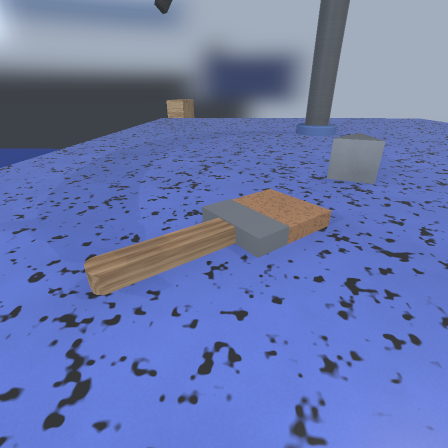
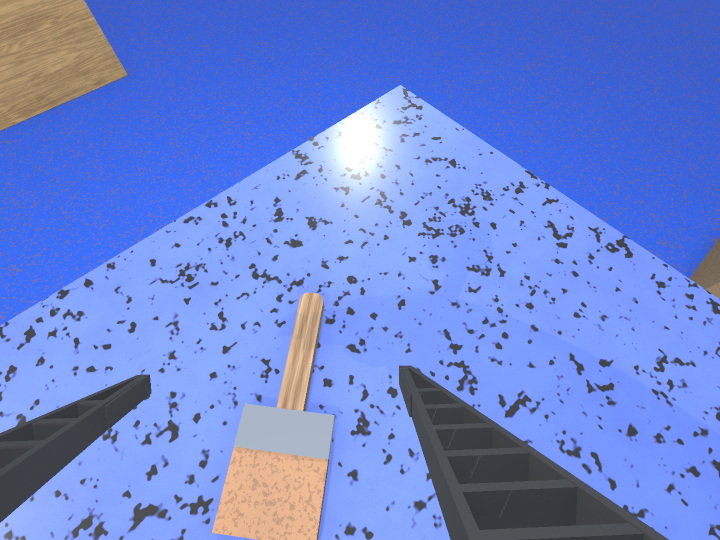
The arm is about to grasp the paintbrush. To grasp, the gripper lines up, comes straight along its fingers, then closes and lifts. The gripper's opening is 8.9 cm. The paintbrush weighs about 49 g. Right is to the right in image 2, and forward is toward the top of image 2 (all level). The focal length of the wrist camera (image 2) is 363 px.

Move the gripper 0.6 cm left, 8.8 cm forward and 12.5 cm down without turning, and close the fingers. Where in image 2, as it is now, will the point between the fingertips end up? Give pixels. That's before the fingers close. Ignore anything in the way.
[311, 296]

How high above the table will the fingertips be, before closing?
0.9 cm

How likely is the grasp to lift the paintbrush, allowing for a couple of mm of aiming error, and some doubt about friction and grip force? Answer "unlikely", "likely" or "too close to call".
likely

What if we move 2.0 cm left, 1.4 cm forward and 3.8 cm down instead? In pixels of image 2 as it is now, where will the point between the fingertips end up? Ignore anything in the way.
[251, 365]

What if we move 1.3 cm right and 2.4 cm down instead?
[317, 391]
